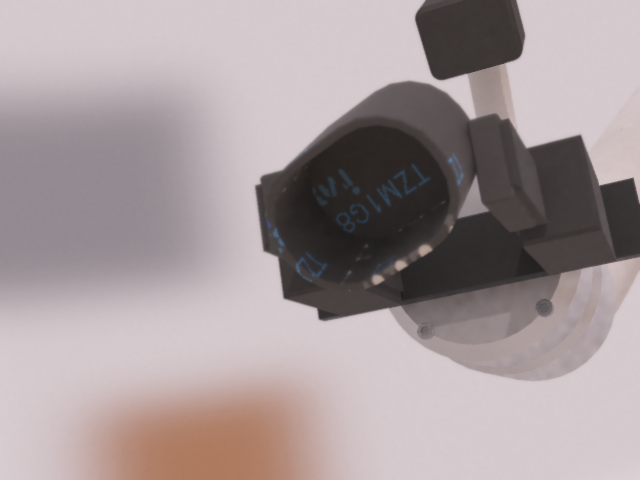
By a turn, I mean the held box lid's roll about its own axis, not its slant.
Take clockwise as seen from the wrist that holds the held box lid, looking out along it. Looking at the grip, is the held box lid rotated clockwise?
yes
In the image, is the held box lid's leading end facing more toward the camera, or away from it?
toward
